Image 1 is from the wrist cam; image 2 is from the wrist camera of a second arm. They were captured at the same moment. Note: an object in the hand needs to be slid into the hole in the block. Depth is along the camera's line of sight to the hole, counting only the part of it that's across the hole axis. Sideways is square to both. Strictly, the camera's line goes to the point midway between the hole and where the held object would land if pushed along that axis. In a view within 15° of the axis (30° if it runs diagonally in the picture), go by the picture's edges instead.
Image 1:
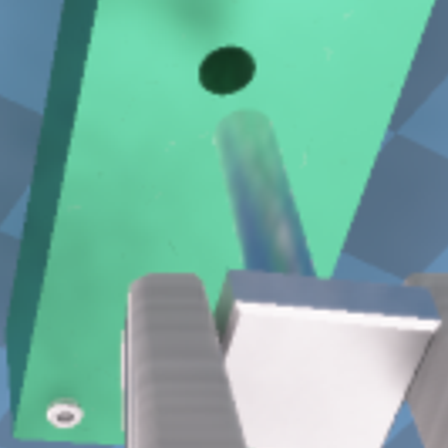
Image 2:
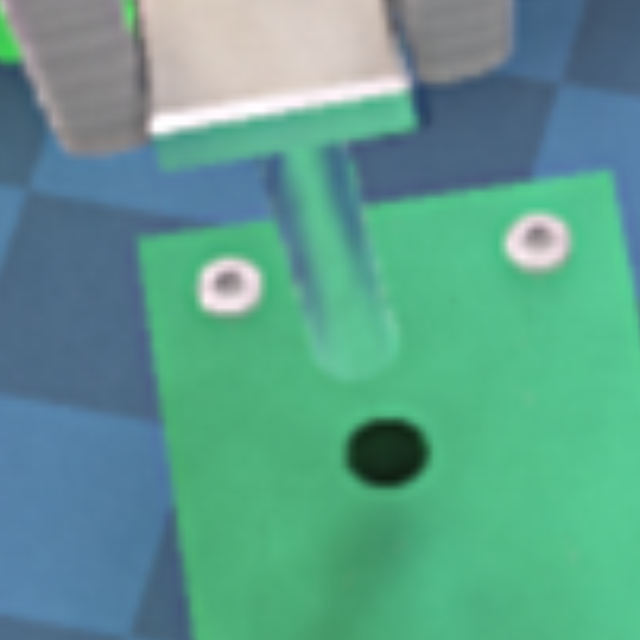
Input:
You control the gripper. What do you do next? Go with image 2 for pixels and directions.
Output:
Tilt the object's back end 2.3 degrees right, pivoting on its leading end. Move the object 0.5 mm right. Then push it straight in.
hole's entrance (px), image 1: [226, 70]
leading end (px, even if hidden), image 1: [242, 130]
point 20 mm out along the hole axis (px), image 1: [268, 192]
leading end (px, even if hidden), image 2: [357, 349]
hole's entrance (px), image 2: [387, 452]
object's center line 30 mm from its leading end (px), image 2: [271, 40]
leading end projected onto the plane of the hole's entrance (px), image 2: [378, 450]
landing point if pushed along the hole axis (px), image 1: [222, 67]
